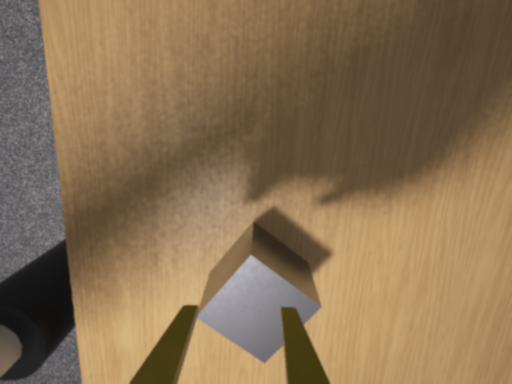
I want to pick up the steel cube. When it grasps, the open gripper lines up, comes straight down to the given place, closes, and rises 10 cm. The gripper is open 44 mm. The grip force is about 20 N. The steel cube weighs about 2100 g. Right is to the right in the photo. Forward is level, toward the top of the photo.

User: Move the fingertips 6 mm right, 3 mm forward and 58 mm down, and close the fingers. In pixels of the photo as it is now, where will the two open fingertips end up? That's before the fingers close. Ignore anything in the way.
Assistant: [222, 254] and [283, 255]

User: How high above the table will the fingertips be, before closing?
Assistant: 54 mm

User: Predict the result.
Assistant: It slips out as the fingers close.

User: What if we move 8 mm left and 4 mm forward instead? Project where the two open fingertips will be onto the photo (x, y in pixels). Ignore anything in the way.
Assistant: [182, 300] and [264, 302]

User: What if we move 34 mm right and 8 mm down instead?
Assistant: [261, 299] and [340, 301]

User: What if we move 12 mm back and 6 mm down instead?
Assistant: [201, 319] and [279, 321]

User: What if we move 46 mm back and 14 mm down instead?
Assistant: [206, 357] and [277, 359]
